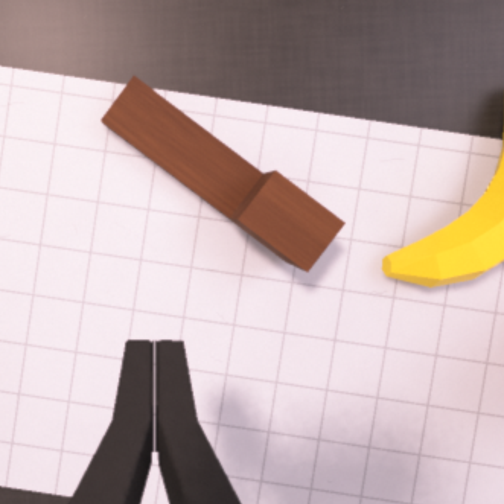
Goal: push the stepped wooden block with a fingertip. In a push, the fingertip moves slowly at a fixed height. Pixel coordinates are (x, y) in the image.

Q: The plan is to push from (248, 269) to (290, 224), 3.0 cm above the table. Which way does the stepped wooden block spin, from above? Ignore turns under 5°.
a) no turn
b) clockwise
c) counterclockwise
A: c
